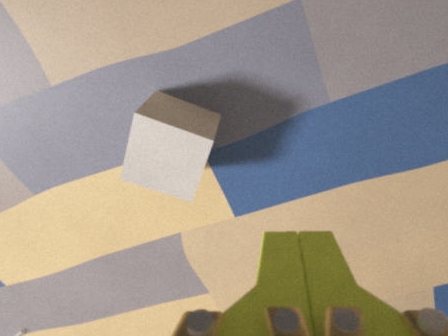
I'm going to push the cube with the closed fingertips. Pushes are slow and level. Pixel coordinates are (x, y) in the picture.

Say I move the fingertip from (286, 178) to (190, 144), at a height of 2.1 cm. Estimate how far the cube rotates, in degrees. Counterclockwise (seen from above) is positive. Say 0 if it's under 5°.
23
